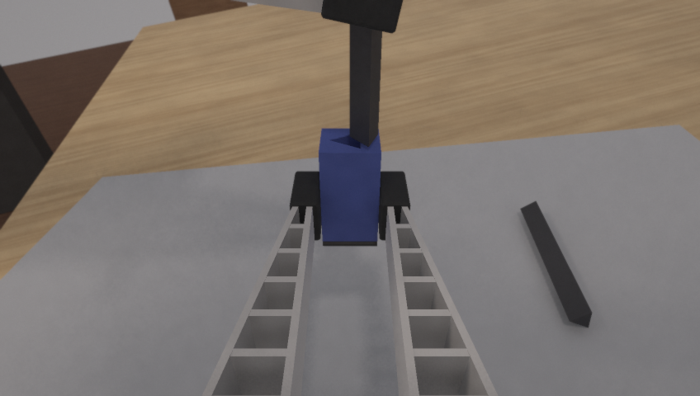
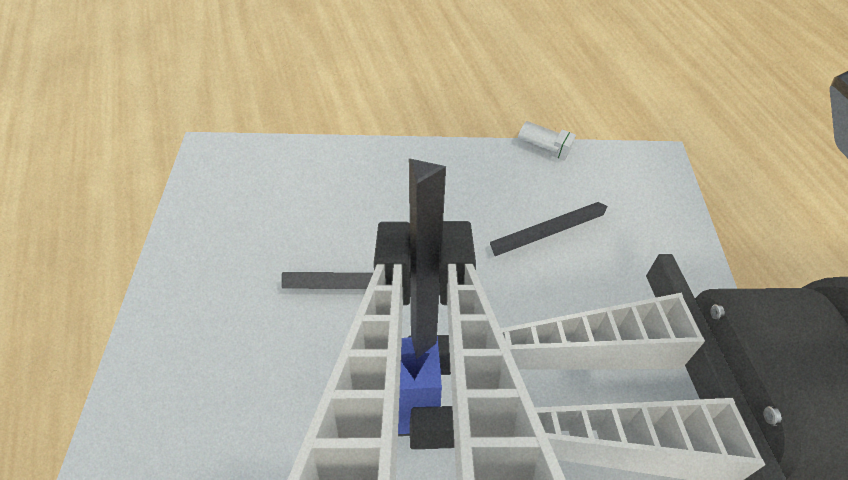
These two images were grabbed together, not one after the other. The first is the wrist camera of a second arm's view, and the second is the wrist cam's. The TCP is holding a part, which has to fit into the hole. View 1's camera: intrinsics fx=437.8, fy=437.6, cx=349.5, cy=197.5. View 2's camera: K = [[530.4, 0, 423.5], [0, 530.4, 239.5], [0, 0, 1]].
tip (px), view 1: [365, 140]
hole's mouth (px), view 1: [350, 140]
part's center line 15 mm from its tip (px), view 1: [366, 83]
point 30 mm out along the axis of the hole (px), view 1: [350, 18]
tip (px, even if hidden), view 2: [421, 347]
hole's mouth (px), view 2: [413, 362]
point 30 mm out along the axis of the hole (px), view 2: [412, 295]
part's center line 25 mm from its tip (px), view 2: [422, 292]
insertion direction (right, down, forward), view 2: [-0.01, 0.68, 0.74]
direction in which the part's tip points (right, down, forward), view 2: [-0.01, 0.68, 0.74]
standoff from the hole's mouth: 0.9 mm
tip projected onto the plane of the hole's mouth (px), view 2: [421, 348]
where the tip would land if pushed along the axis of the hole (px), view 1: [365, 144]
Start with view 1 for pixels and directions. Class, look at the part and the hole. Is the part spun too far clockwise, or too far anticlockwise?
clockwise
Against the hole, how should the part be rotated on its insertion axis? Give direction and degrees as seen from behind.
Anticlockwise 21°
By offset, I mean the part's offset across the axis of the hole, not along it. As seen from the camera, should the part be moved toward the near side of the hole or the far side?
far
